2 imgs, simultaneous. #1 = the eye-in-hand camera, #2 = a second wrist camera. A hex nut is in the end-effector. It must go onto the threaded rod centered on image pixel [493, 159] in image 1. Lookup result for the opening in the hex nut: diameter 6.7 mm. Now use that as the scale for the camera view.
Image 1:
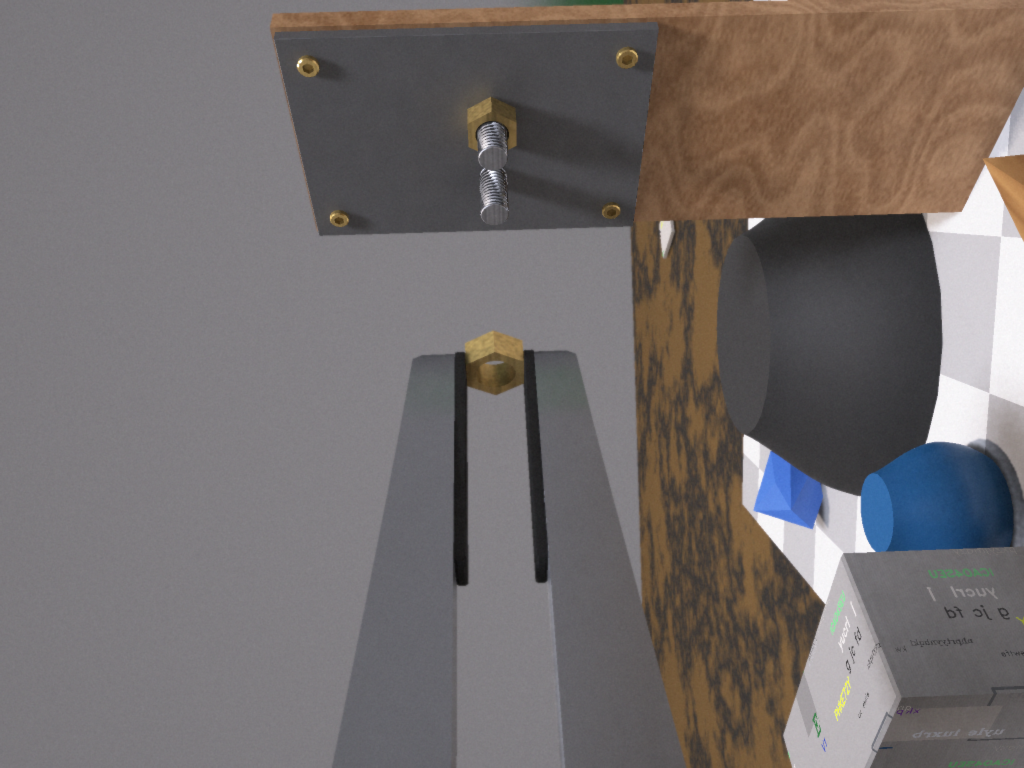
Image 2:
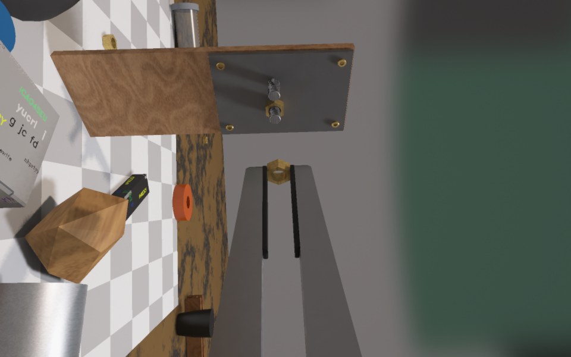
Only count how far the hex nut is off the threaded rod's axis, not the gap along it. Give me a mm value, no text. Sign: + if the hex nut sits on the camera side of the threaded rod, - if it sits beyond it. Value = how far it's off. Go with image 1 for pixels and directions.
-6.4
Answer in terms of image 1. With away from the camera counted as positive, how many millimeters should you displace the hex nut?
-6.4 mm
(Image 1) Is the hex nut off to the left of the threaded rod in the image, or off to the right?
It's off to the left.
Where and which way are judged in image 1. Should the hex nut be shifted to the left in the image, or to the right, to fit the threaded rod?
It should be shifted to the right.
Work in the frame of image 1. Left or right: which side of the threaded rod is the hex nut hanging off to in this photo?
left
